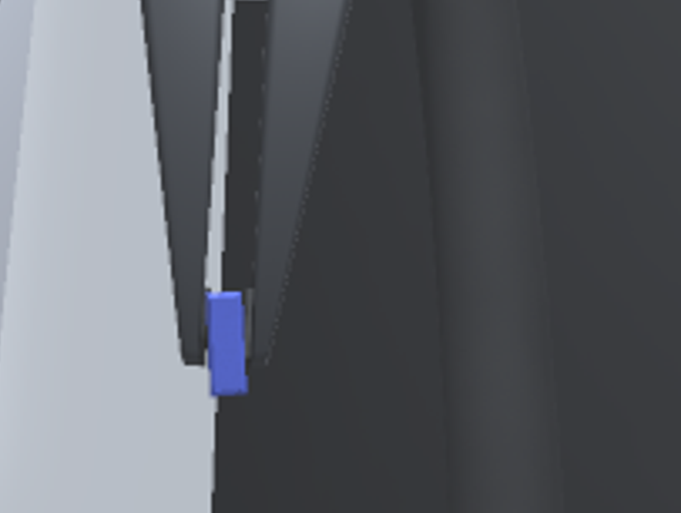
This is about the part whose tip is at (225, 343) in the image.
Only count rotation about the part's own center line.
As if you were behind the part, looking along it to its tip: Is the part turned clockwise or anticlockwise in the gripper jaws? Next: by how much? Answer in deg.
6 degrees clockwise

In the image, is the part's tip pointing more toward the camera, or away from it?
Toward

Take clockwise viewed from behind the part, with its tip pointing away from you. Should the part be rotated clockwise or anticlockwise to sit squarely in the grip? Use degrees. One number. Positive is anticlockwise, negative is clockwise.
6

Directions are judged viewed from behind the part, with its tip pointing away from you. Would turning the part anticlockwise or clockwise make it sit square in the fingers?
Anticlockwise
